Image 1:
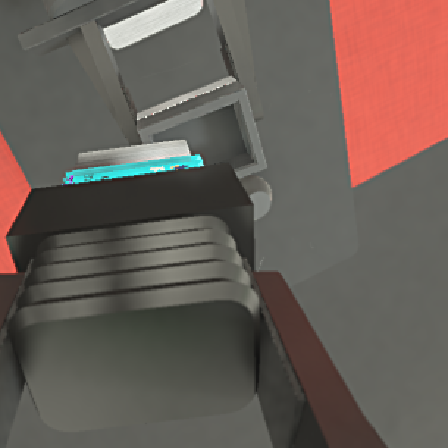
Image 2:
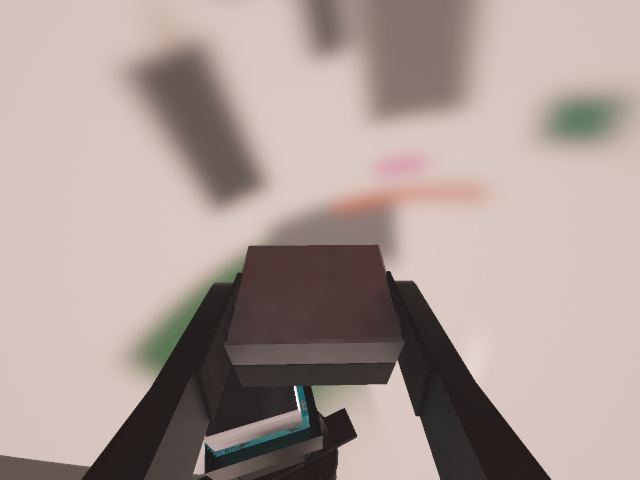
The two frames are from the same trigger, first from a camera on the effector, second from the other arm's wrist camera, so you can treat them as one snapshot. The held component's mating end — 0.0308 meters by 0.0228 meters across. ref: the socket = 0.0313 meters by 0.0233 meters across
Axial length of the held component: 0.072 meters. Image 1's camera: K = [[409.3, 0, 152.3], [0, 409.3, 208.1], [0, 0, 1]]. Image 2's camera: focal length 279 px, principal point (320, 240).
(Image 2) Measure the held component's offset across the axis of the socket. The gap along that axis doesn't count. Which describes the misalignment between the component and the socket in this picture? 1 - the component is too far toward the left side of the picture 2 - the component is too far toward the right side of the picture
1
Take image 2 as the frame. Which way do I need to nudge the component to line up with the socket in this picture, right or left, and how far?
Right, 23.5 mm
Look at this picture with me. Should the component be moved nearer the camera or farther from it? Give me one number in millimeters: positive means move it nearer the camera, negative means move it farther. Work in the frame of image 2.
-1.0 mm
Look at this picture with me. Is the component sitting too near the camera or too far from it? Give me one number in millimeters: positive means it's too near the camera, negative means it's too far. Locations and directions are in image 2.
+1.0 mm
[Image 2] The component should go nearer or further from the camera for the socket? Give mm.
Further, 1.0 mm.
